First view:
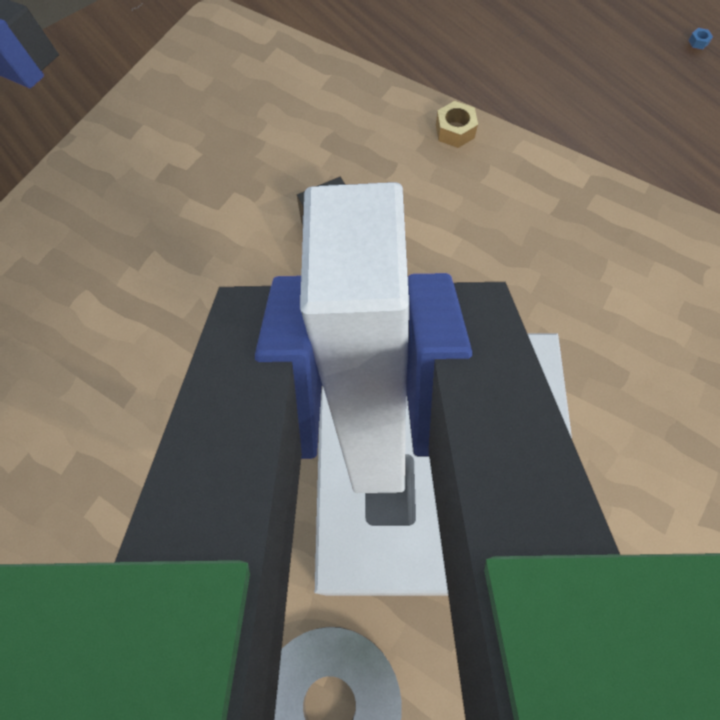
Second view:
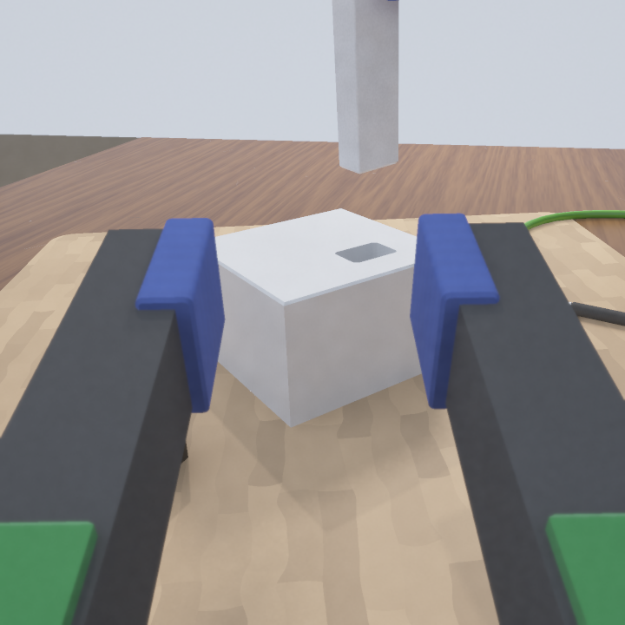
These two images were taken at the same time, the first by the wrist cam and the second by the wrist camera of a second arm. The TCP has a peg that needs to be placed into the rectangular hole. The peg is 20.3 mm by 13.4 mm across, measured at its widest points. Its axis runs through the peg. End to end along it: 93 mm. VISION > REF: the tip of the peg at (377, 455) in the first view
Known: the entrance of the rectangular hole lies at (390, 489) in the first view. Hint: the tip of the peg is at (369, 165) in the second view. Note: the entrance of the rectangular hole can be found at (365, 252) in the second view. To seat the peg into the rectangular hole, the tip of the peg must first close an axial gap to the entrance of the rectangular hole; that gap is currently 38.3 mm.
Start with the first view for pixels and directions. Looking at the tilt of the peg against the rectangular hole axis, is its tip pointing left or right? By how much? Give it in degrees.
3° right
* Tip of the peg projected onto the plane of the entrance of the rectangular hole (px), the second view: (368, 256)
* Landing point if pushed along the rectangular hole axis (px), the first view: (375, 482)
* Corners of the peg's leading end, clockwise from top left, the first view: (356, 424), (397, 422), (400, 489), (357, 490)
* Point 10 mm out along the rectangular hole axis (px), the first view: (391, 483)

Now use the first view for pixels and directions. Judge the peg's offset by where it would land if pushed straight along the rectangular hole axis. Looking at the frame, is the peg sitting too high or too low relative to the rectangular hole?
Too high

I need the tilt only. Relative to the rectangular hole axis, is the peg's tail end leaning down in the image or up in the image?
Up

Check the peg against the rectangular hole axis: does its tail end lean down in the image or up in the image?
Up
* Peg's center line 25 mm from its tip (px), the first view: (374, 423)

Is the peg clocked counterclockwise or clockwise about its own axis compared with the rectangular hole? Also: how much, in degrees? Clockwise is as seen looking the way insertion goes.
1° counterclockwise

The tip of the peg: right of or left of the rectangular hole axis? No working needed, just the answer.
Left

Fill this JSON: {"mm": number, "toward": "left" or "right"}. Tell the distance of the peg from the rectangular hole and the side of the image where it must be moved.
{"mm": 4.7, "toward": "right"}
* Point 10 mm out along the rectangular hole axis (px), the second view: (365, 229)
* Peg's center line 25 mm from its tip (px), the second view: (367, 100)
